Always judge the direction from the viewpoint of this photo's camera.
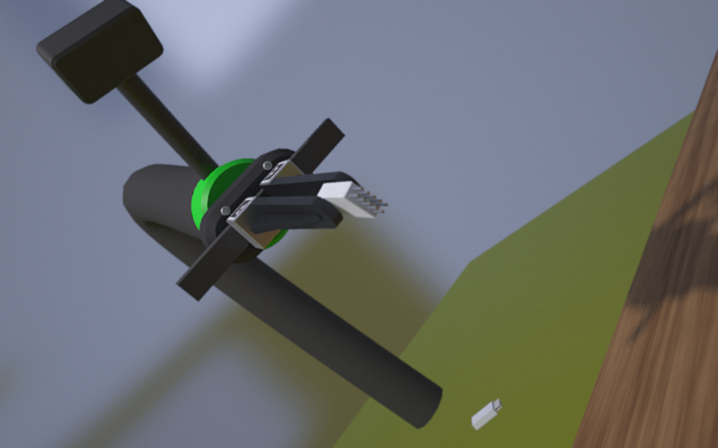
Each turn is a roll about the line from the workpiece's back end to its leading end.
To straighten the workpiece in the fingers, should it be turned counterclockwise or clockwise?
Clockwise
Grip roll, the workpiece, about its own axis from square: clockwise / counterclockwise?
Counterclockwise
